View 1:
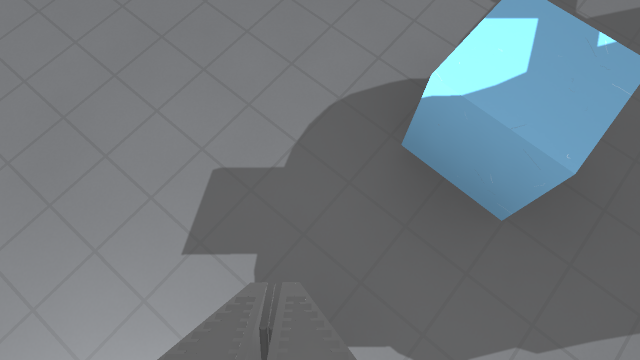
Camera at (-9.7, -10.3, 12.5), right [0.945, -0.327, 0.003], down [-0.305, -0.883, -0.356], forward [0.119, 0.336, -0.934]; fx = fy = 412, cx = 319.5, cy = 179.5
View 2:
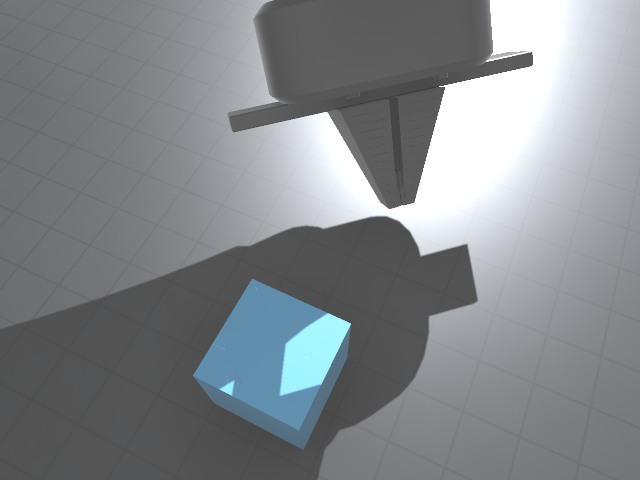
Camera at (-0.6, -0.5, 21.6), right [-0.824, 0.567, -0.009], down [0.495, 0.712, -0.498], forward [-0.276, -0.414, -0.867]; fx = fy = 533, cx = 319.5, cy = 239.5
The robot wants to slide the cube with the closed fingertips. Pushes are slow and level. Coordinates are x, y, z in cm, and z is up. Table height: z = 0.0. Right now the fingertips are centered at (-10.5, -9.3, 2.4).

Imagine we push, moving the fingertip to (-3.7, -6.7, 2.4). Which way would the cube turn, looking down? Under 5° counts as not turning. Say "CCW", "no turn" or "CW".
no turn

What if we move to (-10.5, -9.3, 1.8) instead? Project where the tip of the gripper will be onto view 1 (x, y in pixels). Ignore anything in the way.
(278, 305)
